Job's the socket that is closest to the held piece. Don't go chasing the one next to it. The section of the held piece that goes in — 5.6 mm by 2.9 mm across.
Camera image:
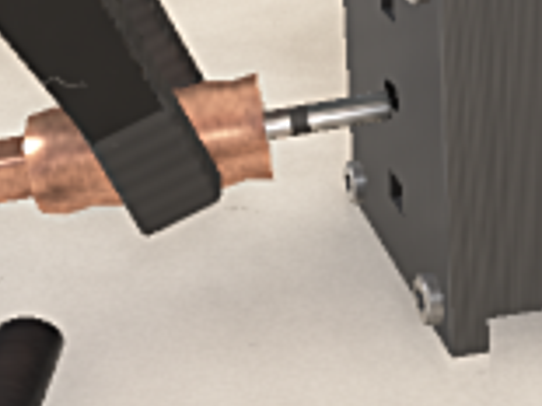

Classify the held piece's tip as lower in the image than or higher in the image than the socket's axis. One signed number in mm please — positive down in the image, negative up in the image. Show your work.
Tip at (389,104), socket at (391,94)
Gap along the axis ≈ 0.5 mm
Pushed straight in, it lands at (393,104)
Its miss has a component of 9.7 px down in the image
Scale that way ≈ 7.58 px/mm
Offset = 9.7 / 7.58 = 1.3 mm
Answer: 1.3

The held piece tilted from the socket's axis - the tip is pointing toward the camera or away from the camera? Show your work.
If it were straight, the held piece would be seen about 76° from end-on
It's seen about 87° from end-on
Its back end leans 87 - 76 = 11° away from the camera, so its tip points toward the camera
Answer: toward

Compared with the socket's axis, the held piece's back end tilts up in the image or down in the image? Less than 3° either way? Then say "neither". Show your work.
Tip at (389,104)
30 mm back along its center line: (166,142)
If it were straight, that would be at (164,135)
The difference has a component of 7.9 px down in the image
At about 7.64 px/mm, that's 7.9 / 7.64 = 1.0 mm
Its back end leans asin(1.0 / 30) = 2° that way, so its tip points up in the image
Answer: neither

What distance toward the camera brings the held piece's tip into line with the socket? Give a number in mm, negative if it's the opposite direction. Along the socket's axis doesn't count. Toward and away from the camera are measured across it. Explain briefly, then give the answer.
Tip at (389,104), socket at (391,94)
Gap along the axis ≈ 0.5 mm
Pushed straight in, it lands at (393,104)
Its miss has a component of 0.4 px toward the camera
Scale that way ≈ 1.8 px/mm
Offset = 0.4 / 1.8 = 0.2 mm
Answer: -0.2
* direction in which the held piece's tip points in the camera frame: [0.98, -0.17, -0.04]
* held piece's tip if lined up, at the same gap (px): (387,95)
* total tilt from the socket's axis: 10°
